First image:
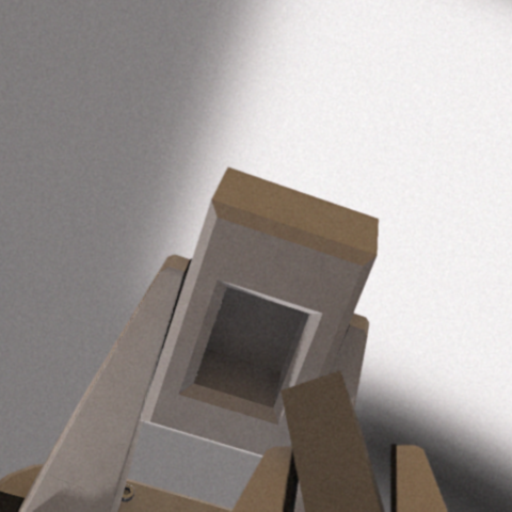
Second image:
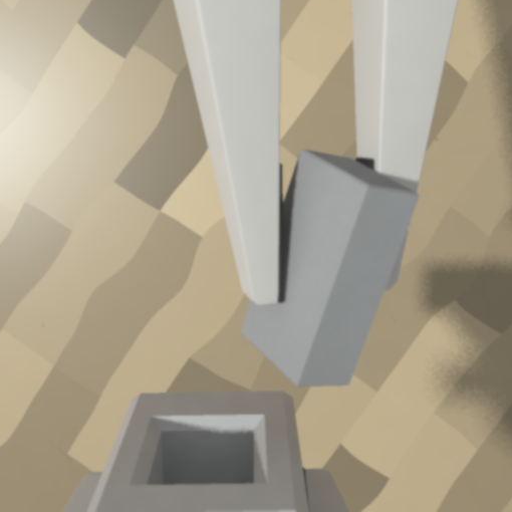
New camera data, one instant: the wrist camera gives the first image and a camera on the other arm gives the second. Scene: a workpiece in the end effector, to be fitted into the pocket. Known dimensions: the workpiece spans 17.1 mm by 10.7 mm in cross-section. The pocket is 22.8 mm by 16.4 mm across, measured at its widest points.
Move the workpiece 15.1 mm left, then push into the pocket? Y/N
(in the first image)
No. Tilt the workpiece's rear end 17 degrees left and 10 degrees to the near side, pivoting on its tip. Twist it 34 degrees clockwise, as seen from its rear end. Then make that move, and push it straight in.

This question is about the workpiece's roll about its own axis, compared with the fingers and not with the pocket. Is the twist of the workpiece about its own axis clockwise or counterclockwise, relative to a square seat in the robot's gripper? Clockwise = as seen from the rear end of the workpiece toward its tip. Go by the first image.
counterclockwise

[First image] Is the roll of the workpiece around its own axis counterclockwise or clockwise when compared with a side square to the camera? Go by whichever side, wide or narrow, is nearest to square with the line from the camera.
counterclockwise

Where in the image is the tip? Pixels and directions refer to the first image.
(322, 410)

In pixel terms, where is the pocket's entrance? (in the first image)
(249, 354)

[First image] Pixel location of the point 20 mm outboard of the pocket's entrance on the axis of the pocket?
(230, 419)

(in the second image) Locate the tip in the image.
(292, 359)

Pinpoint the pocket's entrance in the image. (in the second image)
(203, 446)

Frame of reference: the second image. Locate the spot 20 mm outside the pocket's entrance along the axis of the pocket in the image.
(200, 327)

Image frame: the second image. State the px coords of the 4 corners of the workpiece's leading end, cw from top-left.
(240, 333), (289, 334), (348, 386), (296, 388)

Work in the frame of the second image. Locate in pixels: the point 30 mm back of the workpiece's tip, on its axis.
(352, 189)

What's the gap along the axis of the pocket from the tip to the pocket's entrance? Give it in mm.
13.6 mm

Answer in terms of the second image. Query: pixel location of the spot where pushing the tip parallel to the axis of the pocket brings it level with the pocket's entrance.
(293, 438)

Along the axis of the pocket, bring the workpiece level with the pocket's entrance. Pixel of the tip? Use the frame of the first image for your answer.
(327, 367)

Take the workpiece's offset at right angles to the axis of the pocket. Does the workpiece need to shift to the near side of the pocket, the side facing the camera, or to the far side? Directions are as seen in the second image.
near

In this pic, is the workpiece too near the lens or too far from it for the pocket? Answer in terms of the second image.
Too far

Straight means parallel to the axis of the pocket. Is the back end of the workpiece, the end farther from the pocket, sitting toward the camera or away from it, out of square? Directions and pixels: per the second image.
Toward the camera

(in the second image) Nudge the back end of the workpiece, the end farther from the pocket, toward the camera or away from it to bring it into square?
Away from it
